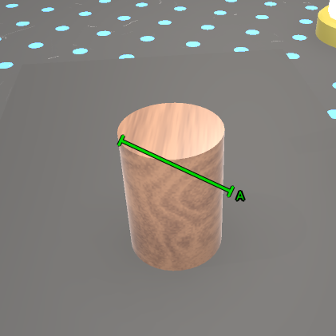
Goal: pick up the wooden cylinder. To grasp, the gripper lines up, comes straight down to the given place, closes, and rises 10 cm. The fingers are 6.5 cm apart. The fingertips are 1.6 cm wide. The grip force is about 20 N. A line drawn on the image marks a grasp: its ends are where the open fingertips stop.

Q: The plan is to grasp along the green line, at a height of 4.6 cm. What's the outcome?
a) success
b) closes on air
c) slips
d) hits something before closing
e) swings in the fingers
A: a
